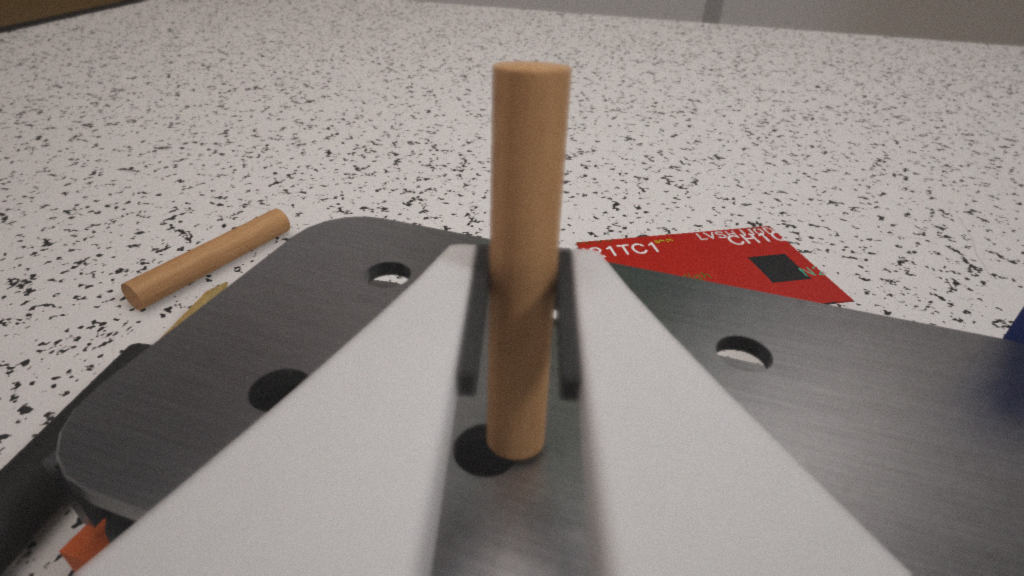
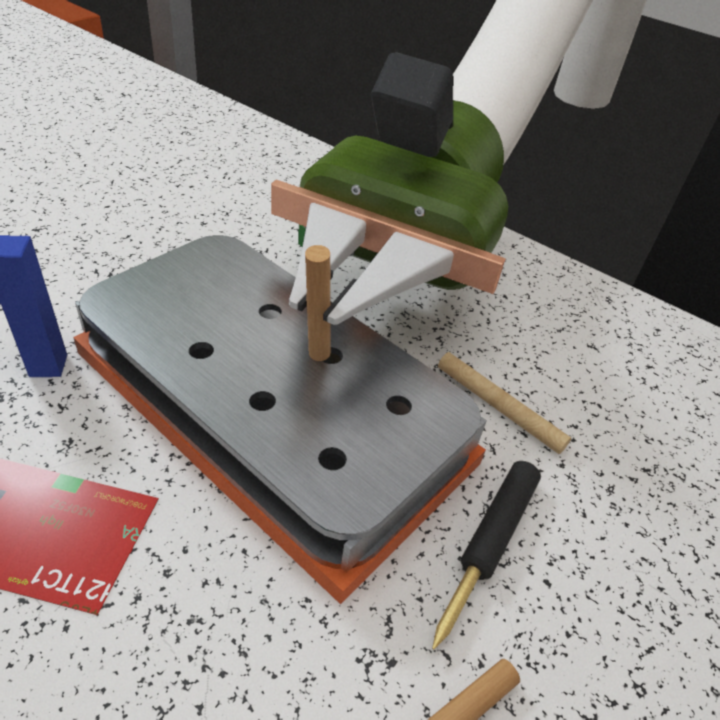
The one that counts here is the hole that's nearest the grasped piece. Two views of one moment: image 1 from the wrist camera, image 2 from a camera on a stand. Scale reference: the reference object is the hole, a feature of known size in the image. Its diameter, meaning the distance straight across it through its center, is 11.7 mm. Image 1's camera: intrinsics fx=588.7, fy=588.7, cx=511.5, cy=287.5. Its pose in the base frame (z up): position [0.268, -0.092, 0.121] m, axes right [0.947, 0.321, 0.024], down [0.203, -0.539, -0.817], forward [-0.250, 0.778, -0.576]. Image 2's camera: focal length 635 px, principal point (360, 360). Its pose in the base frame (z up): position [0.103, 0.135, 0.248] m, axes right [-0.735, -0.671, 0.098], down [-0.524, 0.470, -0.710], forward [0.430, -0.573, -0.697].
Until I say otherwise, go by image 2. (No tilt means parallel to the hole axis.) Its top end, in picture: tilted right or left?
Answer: left

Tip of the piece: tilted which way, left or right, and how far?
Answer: 3° to the right
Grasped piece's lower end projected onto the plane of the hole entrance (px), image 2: (319, 353)
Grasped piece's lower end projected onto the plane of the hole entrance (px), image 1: (515, 442)
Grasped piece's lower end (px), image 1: (515, 438)
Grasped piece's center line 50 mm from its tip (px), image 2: (318, 275)
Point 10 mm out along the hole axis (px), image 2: (332, 339)
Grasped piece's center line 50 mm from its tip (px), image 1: (527, 160)
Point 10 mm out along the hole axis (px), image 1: (486, 409)
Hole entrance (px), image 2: (330, 355)
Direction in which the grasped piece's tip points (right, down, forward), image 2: [-0.04, 0.63, 0.78]

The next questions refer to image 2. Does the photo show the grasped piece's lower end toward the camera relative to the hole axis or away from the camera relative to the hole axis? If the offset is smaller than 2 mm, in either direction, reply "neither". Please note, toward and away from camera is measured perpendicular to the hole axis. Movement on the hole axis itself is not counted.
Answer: neither
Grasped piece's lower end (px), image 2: (319, 352)

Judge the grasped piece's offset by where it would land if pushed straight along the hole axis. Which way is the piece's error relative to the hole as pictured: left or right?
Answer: Left

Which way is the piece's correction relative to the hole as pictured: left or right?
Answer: Right
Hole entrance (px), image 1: (486, 449)

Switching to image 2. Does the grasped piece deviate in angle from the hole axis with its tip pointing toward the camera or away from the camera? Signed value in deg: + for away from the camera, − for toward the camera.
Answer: 7

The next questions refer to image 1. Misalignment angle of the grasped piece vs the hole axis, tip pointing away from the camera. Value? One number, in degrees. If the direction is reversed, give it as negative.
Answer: -8

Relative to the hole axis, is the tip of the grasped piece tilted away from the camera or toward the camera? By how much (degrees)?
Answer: Toward, 8 deg
